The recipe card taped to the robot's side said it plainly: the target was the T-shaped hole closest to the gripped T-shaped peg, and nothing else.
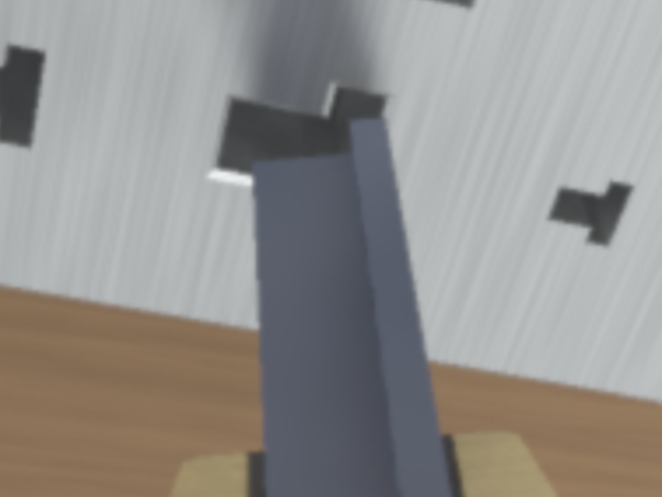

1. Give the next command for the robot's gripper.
Roll the gripped T-shaped peg 18° clockwise, as seen from its back end. Move the gripped T-shaped peg 2.7 mm left and 1.1 mm toward the camera. Then slide it straight in.
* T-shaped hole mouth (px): [296, 152]
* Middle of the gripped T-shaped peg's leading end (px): [321, 184]
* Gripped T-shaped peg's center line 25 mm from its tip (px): [333, 295]
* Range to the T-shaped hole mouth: 21.6 cm
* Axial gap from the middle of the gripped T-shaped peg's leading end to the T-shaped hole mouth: 6.8 mm
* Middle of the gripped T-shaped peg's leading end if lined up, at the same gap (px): [299, 179]
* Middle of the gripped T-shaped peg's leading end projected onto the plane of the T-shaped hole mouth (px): [318, 157]
